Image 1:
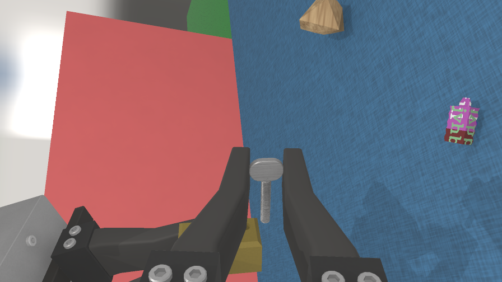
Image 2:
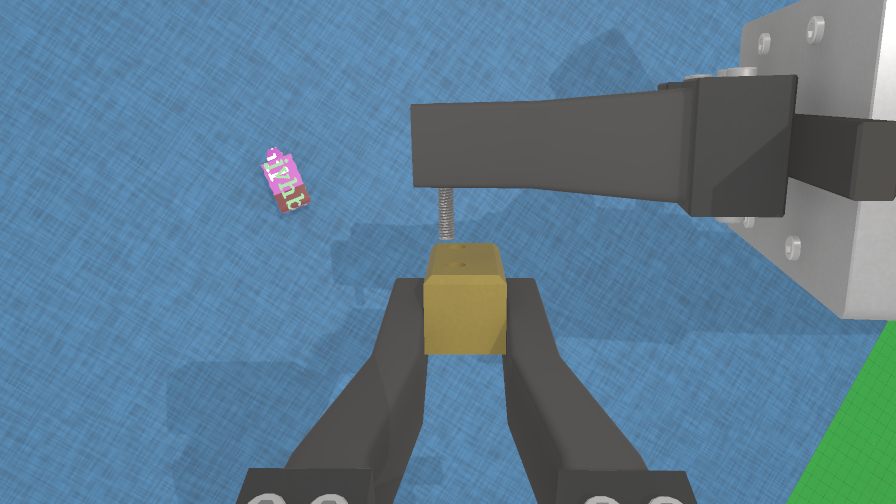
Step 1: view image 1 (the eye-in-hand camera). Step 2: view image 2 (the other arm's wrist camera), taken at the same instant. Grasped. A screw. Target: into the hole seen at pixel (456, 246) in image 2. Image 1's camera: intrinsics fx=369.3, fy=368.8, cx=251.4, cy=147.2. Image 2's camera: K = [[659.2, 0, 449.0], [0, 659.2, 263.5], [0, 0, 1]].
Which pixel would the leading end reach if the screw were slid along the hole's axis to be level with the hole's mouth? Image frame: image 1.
[265, 220]
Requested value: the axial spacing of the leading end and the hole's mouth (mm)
0.2 mm
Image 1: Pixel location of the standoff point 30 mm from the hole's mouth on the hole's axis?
[244, 165]
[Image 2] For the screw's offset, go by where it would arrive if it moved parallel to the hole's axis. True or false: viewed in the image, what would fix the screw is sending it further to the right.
True
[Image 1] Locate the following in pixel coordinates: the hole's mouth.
[244, 226]
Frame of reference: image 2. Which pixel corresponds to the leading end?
[446, 238]
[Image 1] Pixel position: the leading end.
[265, 220]
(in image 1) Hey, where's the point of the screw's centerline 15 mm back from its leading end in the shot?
[265, 191]
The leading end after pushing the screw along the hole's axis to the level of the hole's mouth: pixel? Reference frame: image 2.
[446, 239]
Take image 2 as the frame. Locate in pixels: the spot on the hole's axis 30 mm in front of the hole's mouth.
[455, 114]
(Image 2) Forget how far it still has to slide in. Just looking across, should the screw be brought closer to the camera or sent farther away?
closer
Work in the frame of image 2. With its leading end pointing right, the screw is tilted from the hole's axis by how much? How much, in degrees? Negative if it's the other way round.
+1
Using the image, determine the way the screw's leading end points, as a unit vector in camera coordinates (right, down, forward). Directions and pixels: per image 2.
[0.02, 0.97, 0.24]
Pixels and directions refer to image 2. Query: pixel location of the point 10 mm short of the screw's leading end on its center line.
[445, 197]
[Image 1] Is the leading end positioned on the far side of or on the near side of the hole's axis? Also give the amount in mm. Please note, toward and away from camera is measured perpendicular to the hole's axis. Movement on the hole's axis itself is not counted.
Far side, 3.4 mm
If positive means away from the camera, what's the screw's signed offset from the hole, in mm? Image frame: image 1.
+3.4 mm
